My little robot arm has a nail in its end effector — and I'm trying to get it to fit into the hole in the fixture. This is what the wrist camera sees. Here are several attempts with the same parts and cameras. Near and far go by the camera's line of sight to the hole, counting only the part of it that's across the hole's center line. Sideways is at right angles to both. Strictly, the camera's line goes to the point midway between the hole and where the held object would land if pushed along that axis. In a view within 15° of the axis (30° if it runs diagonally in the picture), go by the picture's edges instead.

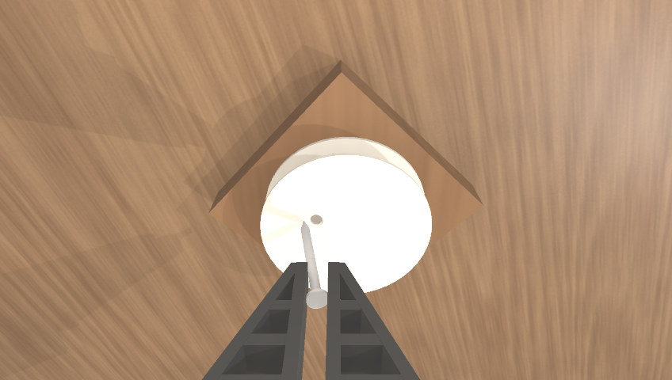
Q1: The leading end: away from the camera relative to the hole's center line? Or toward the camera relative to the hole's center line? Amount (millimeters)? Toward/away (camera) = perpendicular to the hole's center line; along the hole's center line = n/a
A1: 0.6 mm away
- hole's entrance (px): (315, 220)
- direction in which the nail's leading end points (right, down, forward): [-0.16, -0.52, 0.84]

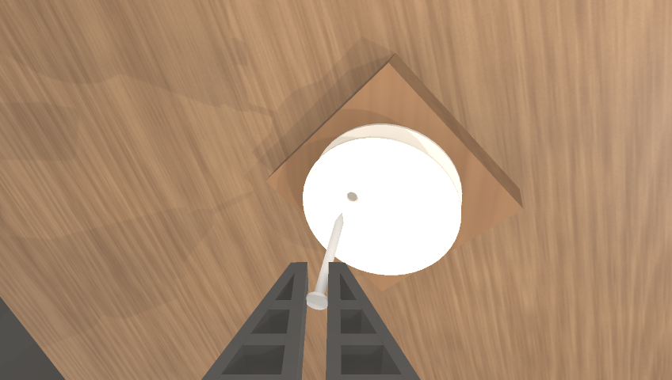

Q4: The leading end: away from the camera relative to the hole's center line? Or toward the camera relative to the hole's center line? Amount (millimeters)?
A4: 3.2 mm toward
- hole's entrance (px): (351, 197)
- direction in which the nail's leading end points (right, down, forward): [0.20, -0.62, 0.76]

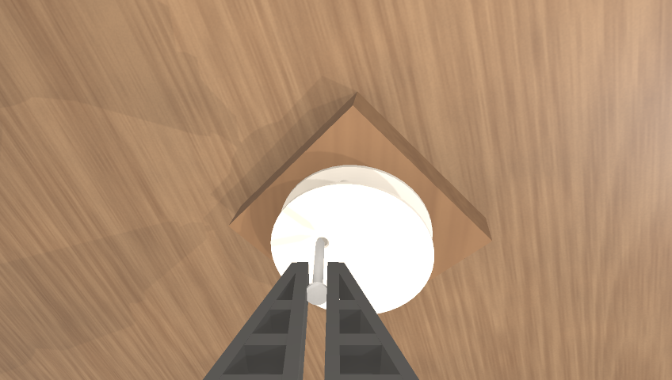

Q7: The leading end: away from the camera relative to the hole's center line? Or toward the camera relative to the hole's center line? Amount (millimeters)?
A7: 4.3 mm toward
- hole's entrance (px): (322, 242)
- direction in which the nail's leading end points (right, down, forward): [-0.01, -0.30, 0.95]

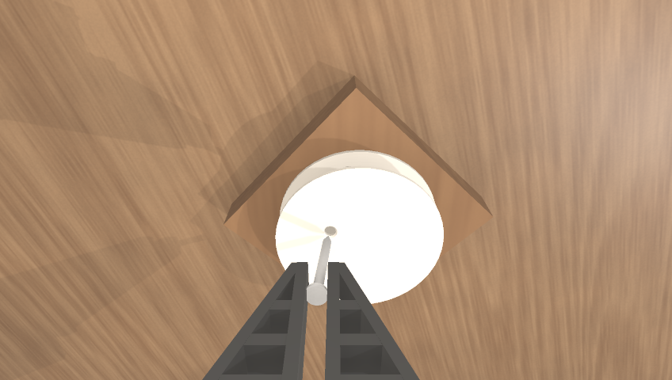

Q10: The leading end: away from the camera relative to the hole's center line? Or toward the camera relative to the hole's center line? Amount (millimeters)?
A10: 1.0 mm away
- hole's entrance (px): (330, 232)
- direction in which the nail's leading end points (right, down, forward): [0.07, -0.33, 0.94]

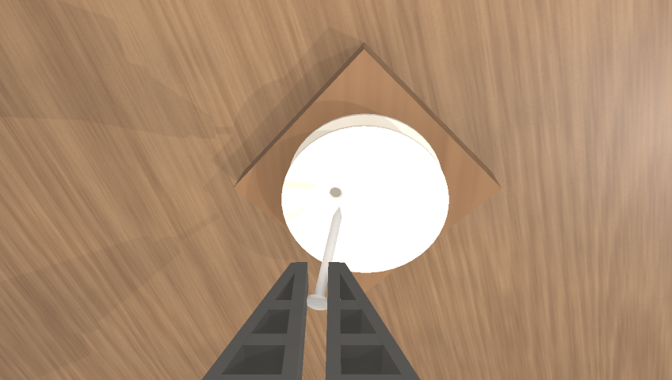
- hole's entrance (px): (335, 193)
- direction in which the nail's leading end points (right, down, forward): [0.17, -0.69, 0.70]
